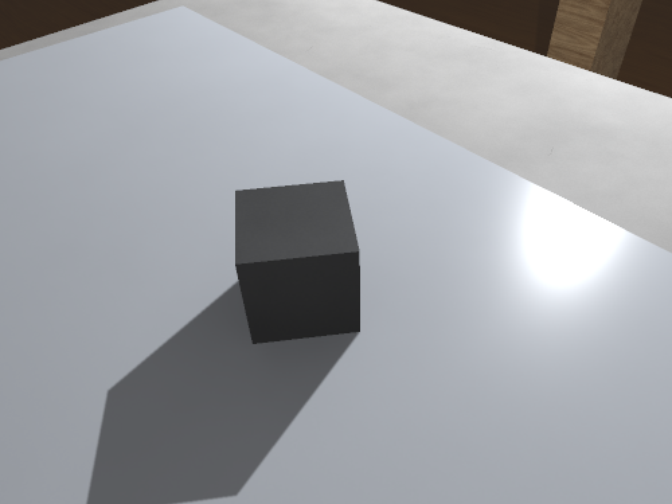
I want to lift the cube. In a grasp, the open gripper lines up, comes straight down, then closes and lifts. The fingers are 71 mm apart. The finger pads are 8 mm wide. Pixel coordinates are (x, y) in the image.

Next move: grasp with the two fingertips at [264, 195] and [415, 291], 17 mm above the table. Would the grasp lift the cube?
No
